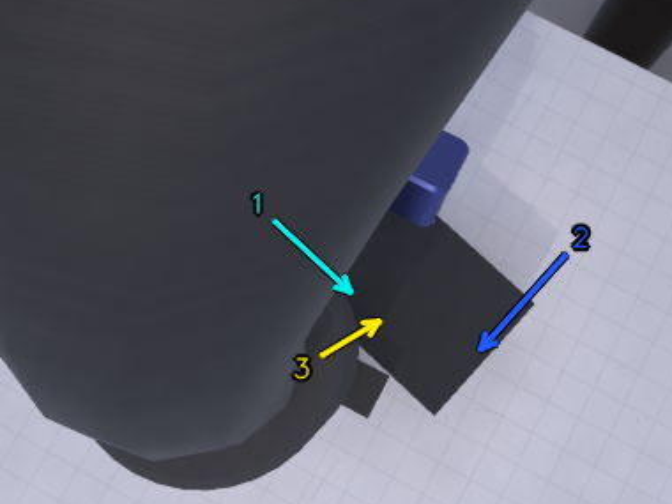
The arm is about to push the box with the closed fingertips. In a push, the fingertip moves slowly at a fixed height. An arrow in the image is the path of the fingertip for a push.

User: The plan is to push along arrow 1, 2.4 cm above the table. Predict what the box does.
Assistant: It slides, and turns counterclockwise by about 20° (seen from above).
